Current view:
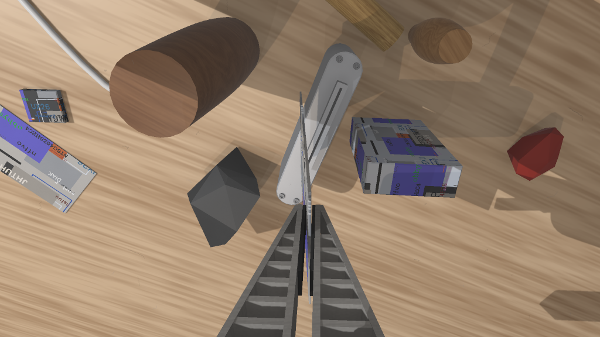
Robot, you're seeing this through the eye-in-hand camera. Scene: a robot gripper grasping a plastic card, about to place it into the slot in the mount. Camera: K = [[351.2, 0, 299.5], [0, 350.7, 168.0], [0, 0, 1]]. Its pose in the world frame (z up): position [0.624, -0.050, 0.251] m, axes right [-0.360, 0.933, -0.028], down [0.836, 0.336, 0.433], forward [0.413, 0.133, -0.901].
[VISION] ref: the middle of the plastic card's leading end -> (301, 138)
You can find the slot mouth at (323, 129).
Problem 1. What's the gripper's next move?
Tilt the plastic card's rear end 3 deg to the left and 7 deg nearer to the camera, pivoting on its tip. Roll it 22 deg clockwise, as seen from its rear end. Shift the plastic card 0.013 m to the right and 0.003 m further from the camera. Then slide it straight in.
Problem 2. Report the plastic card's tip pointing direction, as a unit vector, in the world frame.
[-0.09, -0.10, -0.99]
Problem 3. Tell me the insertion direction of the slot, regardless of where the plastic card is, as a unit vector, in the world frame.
[0.00, 0.00, -1.00]
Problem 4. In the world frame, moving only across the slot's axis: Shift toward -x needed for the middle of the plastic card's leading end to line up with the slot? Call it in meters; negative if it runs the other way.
0.002
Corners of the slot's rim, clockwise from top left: (339, 88), (341, 89), (308, 166), (305, 165)
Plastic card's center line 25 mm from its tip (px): (303, 162)
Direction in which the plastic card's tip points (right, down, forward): [-0.03, -0.54, 0.84]
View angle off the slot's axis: 19 deg
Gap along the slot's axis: 0.022 m
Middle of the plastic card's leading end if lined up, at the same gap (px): (324, 142)
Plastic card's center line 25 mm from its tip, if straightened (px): (299, 156)
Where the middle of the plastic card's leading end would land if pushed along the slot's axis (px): (302, 125)
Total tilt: 8 deg
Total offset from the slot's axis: 0.013 m
